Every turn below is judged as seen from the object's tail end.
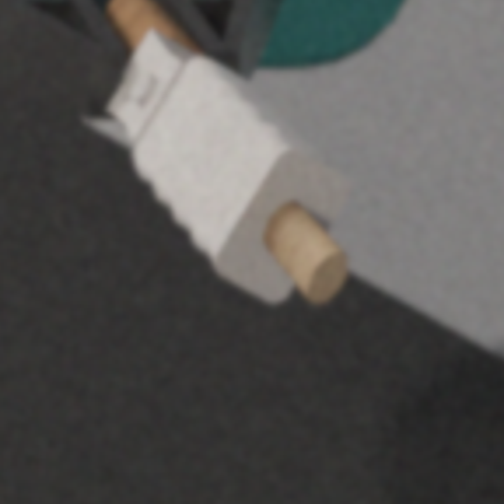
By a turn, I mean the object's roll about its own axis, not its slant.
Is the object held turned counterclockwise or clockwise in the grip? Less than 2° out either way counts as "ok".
Counterclockwise
